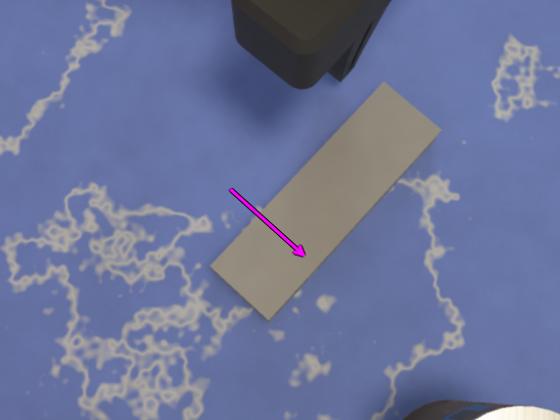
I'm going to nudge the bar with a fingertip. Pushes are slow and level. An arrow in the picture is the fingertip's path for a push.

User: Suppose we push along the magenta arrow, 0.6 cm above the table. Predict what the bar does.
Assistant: It slides, and turns counterclockwise by about 30° (seen from above).
